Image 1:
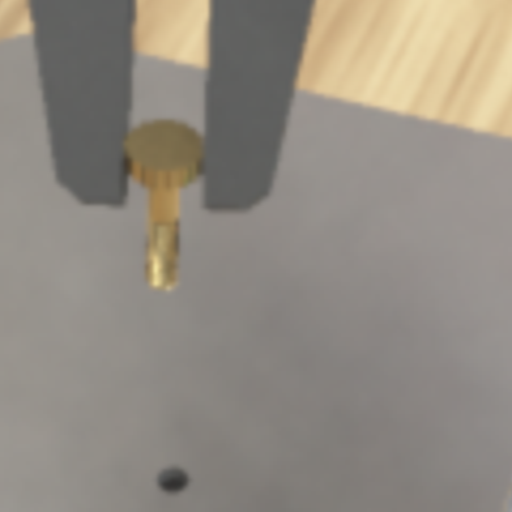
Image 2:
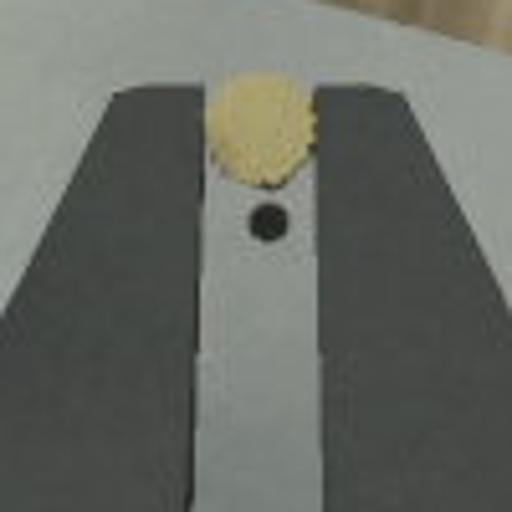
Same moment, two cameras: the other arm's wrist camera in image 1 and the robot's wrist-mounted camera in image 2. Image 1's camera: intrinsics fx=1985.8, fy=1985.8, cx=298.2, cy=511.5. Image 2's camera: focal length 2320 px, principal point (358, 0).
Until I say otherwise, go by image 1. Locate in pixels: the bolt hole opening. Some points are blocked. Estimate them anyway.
(172, 480)

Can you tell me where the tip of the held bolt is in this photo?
(161, 279)

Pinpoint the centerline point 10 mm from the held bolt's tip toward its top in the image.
(163, 196)

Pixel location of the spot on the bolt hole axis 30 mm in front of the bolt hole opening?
(158, 270)

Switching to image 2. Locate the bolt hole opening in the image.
(268, 222)

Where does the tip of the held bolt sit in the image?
(271, 171)

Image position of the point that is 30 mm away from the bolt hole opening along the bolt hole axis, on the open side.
(271, 132)

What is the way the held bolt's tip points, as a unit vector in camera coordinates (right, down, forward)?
[0.02, 0.25, 0.97]

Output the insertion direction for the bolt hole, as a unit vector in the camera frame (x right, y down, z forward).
[-0.04, 0.29, 0.95]

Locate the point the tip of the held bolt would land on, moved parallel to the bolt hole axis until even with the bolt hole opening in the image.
(269, 246)

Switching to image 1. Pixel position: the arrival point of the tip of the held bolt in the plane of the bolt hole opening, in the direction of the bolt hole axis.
(173, 465)

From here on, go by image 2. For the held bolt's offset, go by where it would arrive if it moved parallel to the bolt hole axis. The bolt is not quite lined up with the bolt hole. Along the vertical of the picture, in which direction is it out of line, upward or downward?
Downward

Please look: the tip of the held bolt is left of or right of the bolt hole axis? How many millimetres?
0.1 mm right

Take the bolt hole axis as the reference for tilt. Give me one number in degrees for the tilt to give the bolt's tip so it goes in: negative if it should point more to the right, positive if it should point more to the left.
+3°

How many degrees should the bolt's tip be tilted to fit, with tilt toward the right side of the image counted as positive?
-3°
